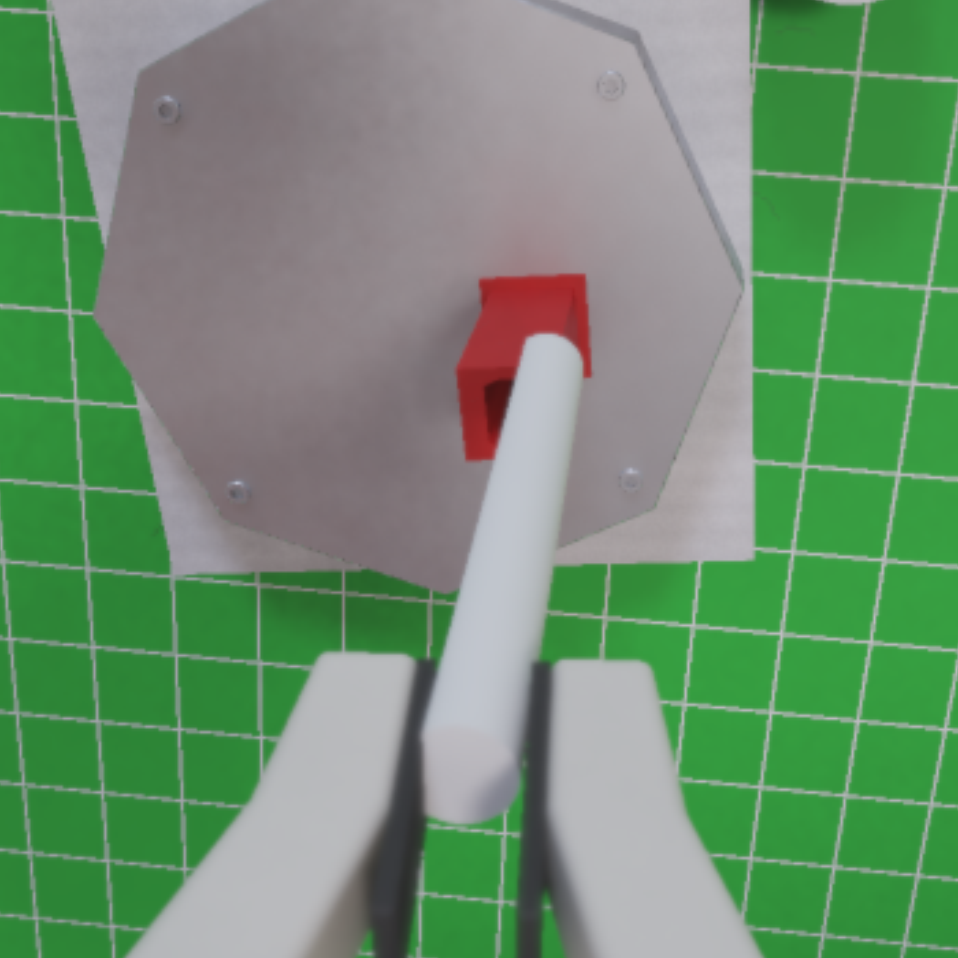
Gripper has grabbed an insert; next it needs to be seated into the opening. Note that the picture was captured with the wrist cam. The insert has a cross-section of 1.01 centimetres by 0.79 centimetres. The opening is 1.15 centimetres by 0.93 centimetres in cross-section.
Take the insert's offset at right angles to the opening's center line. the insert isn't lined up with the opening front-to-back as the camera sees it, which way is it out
forward, toward the camera
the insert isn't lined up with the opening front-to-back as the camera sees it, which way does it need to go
back, away from the camera
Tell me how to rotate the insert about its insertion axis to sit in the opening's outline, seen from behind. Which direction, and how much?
Counterclockwise, 5 degrees
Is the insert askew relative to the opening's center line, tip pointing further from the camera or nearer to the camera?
Nearer
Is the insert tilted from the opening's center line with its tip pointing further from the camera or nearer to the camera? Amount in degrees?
Nearer, 2°
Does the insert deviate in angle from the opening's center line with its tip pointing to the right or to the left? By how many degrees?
Left, 1°
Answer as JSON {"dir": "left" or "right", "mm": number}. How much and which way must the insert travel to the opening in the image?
{"dir": "left", "mm": 3}
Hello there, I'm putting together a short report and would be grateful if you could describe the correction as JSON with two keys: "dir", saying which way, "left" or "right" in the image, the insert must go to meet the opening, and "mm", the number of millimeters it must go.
{"dir": "left", "mm": 3}
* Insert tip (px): (546, 368)
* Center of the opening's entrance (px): (509, 414)
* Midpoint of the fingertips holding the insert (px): (484, 702)
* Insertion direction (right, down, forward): [0.07, -0.45, 0.89]
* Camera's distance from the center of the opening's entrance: 21.9 cm
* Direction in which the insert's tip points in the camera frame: [0.06, -0.49, 0.87]
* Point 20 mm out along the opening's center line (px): (493, 464)
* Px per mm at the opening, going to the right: 6.5
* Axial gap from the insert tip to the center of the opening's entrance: 19 mm
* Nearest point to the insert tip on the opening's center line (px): (494, 461)
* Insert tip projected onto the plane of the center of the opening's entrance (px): (558, 327)
